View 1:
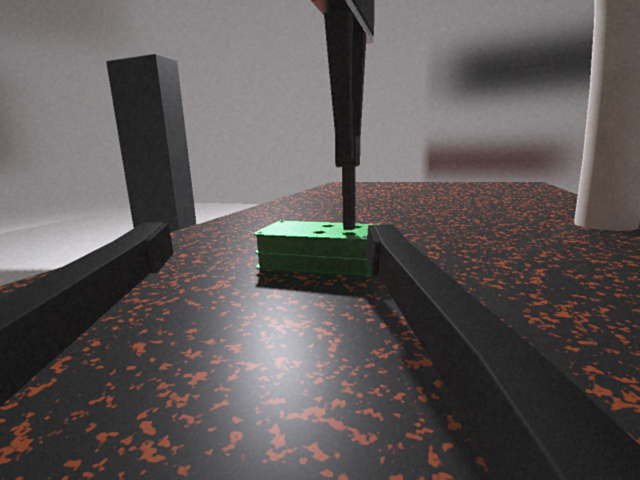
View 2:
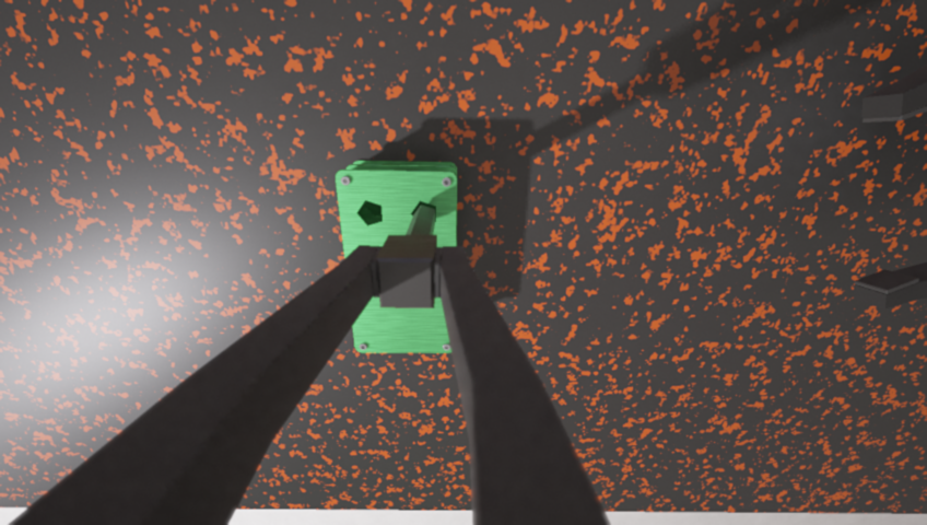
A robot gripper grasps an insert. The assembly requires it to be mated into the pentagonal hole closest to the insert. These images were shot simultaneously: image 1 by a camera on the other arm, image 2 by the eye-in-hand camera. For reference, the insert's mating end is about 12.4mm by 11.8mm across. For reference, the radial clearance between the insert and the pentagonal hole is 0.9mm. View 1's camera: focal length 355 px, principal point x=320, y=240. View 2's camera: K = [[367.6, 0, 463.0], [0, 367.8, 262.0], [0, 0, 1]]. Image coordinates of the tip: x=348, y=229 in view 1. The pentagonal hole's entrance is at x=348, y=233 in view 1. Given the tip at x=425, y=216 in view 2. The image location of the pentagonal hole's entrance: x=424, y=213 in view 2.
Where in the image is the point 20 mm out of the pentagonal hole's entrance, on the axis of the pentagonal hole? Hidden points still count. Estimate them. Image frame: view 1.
x=348, y=212
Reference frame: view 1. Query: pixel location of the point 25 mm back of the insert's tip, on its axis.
x=348, y=202
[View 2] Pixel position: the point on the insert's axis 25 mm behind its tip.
x=421, y=230
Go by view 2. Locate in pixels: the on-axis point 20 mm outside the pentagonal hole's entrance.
x=421, y=224
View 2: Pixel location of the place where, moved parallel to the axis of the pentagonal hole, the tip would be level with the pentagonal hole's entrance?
x=425, y=213
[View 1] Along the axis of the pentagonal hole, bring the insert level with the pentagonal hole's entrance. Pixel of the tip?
x=348, y=233
